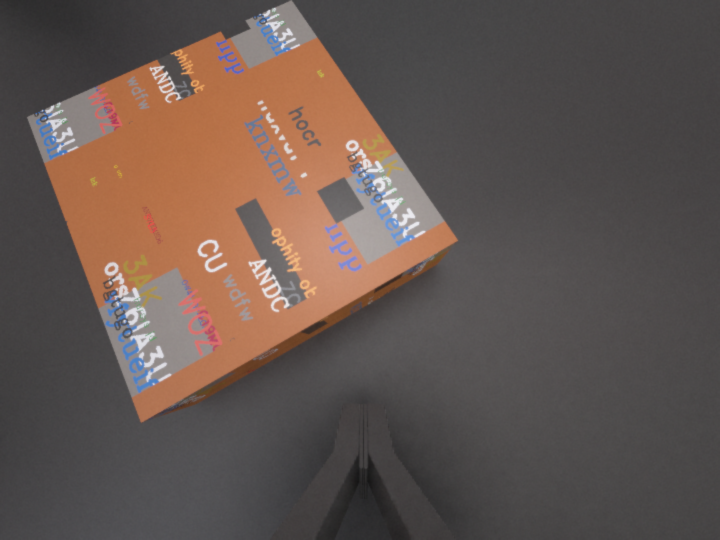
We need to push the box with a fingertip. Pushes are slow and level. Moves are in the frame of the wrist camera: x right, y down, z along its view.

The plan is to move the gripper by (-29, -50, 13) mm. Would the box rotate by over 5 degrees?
No.
